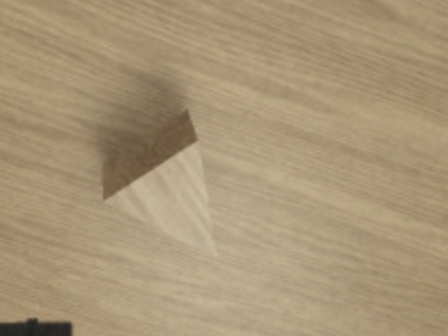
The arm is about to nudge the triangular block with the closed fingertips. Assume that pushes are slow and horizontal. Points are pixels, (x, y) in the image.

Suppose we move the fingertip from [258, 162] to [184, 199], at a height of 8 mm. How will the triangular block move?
It slides, and turns clockwise by about 25° (seen from above).
